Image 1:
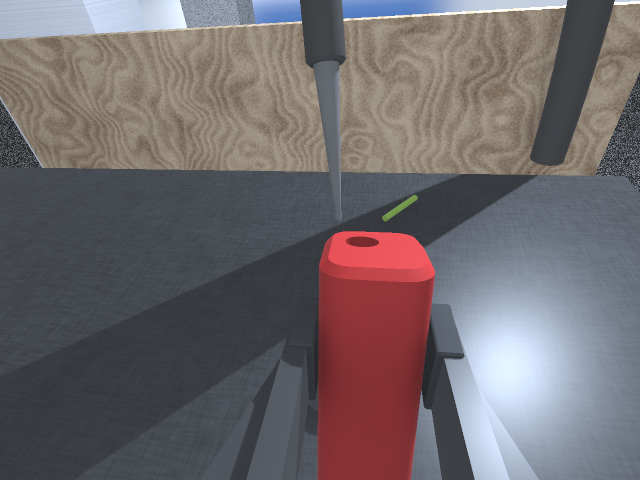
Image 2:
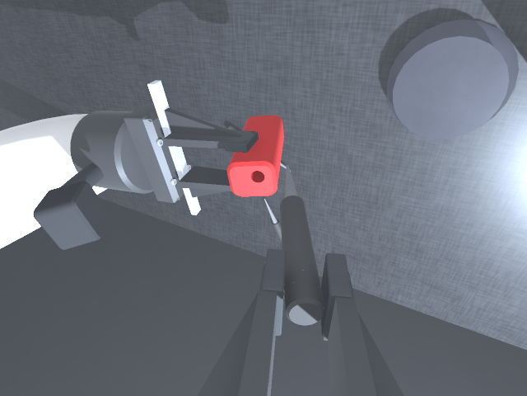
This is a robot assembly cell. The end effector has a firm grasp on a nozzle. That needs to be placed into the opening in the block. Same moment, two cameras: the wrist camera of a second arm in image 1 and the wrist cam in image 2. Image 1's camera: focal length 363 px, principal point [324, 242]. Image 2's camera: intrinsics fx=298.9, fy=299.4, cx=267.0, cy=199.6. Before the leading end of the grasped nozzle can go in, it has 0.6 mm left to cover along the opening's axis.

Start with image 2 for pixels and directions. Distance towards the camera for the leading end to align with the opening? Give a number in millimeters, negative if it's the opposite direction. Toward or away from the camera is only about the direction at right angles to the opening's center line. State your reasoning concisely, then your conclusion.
Image 2: leading end at [287, 166], opening at [257, 176]
Image 1: leading end at [338, 219], opening at [362, 241]
Let g be the gap along the axis, d the offset away from image 2's camera, and s the offset to the right in image 2
s ≈ 17.1 mm
In image 2 it looks -10.6 mm out along the axis: 0.56 g + 0.83 d - 0.07 s = -10.6
In image 1 it looks 6.6 mm out along the axis: 0.95 g - 0.07 d + 0.31 s = 6.6
Solving: g = 0.5 mm, d = -11.7 mm
So: -11.7
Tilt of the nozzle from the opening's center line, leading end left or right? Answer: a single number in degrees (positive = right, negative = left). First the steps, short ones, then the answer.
Leading end at [287, 166]
50 mm back along its center line: [292, 209]
If it were straight, that would be at [282, 219]
The difference has a component of 8.2 px right
At about 2.12 px/mm, that's 8.2 / 2.12 = 3.9 mm
Its back end leans asin(3.9 / 50) = 4° that way, so its leading end points left
So: -4
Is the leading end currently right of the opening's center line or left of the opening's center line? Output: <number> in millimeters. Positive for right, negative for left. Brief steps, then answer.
Leading end at [287, 166], opening at [257, 176]
Gap along the axis ≈ 0.6 mm
Pushed straight in, it lands at [287, 165]
Its miss has a component of 27.4 px right
Scale that way ≈ 1.6 px/mm
Offset = 27.4 / 1.6 = 17.1 mm
So: 17.1
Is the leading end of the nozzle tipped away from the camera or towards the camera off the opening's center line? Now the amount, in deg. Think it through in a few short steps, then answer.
Leading end at [287, 166]
50 mm back along its center line: [292, 209]
If it were straight, that would be at [282, 219]
The difference has a component of 11.0 px towards the camera
At about 1.64 px/mm, that's 11.0 / 1.64 = 6.7 mm
Its back end leans asin(6.7 / 50) = 8° that way, so its leading end points away from the camera
So: Away, 8°
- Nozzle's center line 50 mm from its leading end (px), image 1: [324, 49]
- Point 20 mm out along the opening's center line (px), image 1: [365, 165]
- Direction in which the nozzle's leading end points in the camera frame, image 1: [0.09, 0.97, 0.20]
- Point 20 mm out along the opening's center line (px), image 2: [253, 195]
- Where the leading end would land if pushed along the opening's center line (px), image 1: [338, 221]
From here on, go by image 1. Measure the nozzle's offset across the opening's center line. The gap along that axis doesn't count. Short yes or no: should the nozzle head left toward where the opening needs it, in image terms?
No
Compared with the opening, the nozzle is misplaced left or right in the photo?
Left
